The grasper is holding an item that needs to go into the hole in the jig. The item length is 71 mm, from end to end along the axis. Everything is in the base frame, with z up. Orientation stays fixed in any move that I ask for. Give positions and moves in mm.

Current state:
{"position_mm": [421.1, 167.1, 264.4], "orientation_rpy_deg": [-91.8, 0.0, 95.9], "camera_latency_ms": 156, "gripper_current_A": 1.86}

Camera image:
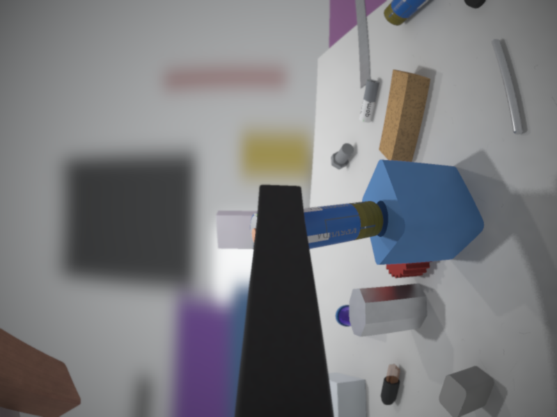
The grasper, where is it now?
[421.1, 167.1, 264.4]

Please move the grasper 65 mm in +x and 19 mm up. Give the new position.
[486.1, 167.1, 283.4]
